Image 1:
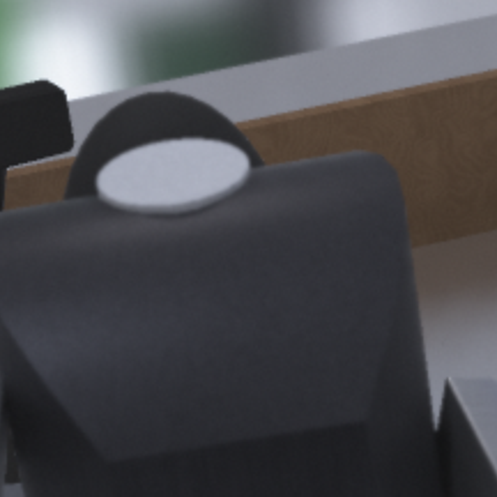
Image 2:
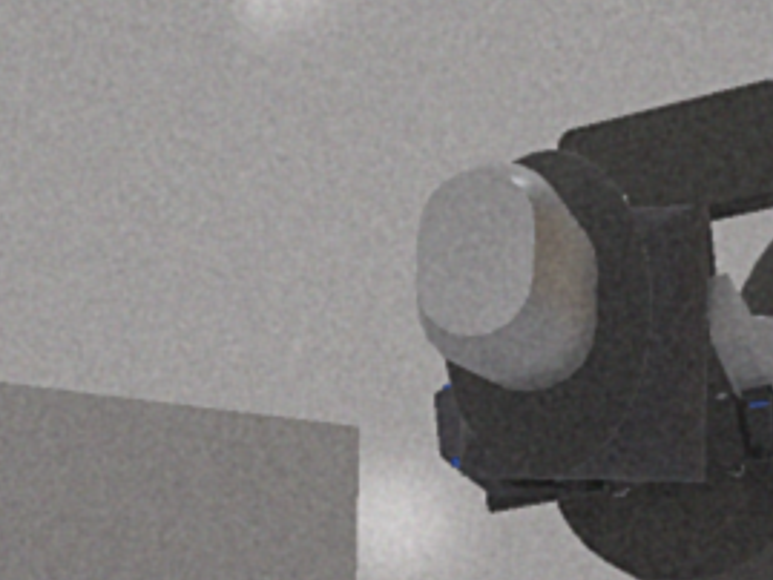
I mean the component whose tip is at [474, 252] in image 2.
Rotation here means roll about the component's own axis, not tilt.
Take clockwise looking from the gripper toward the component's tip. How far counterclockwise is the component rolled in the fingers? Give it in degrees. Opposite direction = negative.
11.7
